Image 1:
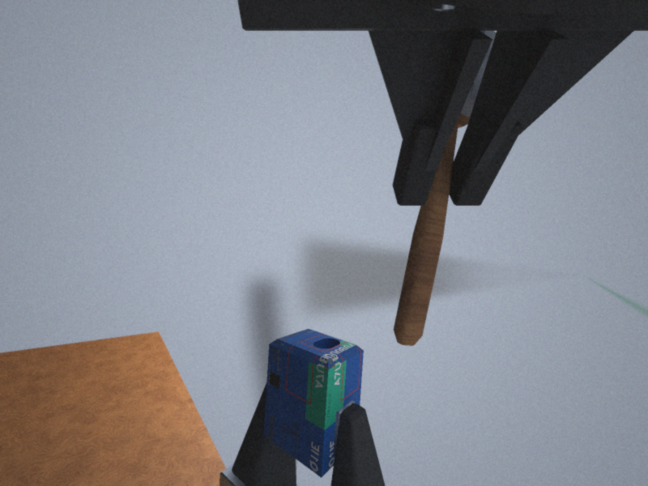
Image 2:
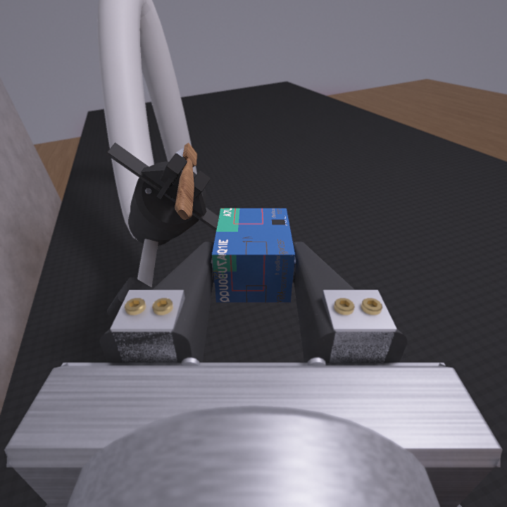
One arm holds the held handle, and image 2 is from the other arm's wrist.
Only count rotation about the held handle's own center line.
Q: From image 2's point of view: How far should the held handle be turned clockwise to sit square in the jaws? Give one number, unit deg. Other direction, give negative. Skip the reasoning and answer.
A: -21
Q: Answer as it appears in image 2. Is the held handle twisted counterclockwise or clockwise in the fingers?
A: Clockwise
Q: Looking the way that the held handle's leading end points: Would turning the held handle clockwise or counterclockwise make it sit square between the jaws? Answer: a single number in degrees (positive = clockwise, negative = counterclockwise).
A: 21
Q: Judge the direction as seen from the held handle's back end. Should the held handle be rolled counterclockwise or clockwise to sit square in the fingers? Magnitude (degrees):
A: 21 degrees clockwise
